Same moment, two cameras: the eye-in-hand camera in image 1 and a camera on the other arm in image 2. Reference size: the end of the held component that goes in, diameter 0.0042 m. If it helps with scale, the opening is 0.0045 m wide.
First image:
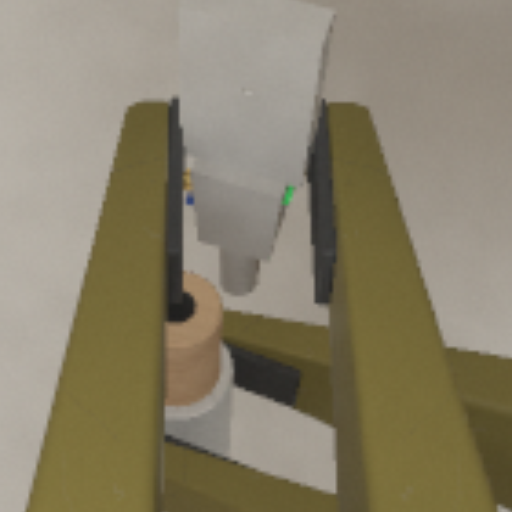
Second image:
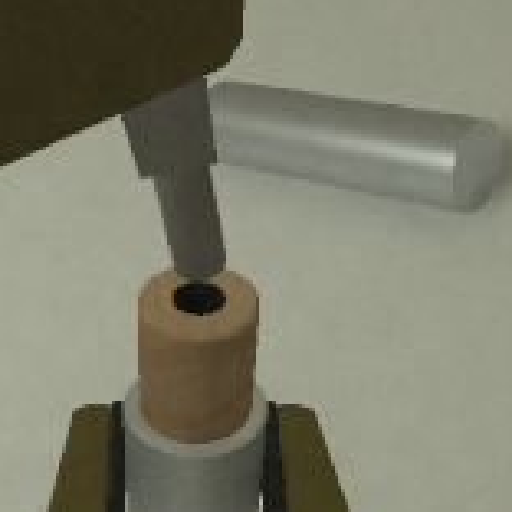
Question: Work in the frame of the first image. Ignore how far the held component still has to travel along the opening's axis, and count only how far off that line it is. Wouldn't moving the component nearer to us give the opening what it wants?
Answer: No
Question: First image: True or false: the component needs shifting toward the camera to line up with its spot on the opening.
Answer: False
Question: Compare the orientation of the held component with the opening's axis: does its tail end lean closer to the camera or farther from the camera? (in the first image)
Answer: closer
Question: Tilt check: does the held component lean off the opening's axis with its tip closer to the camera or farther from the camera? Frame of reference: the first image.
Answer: farther
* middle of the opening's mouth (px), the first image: (175, 306)
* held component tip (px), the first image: (238, 279)
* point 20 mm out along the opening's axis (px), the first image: (173, 194)
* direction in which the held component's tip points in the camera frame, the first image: [0.00, 0.48, 0.88]
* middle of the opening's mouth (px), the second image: (198, 298)
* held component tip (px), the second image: (200, 263)
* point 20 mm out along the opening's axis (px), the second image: (205, 95)
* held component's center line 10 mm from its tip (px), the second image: (179, 162)
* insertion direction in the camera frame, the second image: [0.00, 0.69, 0.72]
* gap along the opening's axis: 10 mm
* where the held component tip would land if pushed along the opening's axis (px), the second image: (197, 355)
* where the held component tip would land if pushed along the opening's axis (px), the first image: (236, 329)
